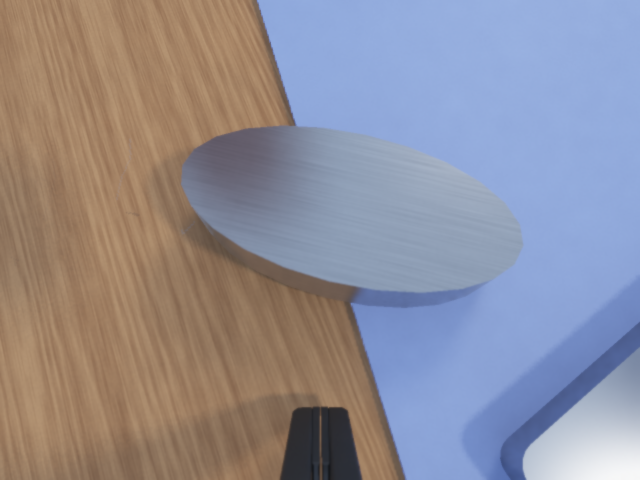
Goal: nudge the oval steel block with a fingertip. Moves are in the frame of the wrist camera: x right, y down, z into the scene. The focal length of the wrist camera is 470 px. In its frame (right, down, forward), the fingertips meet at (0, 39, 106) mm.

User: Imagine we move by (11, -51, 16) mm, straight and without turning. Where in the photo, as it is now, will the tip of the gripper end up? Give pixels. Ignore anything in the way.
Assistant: (360, 196)

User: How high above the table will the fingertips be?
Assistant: 5 mm

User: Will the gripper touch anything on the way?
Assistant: Yes.
